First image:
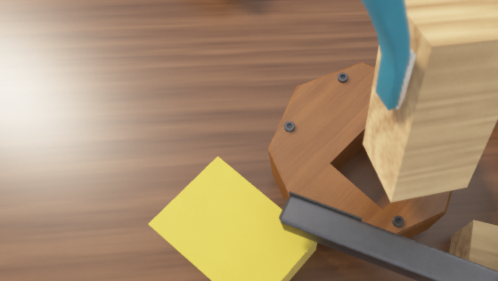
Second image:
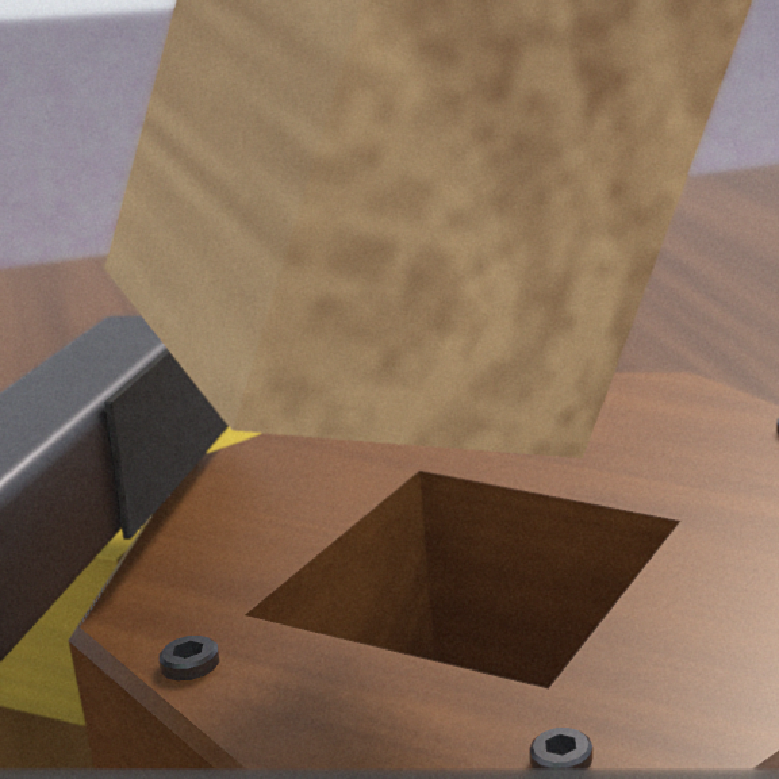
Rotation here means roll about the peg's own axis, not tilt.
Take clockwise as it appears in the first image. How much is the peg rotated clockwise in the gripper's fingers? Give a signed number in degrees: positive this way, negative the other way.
11.0

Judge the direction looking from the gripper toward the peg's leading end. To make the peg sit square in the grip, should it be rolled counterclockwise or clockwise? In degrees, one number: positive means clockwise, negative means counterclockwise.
-11.0
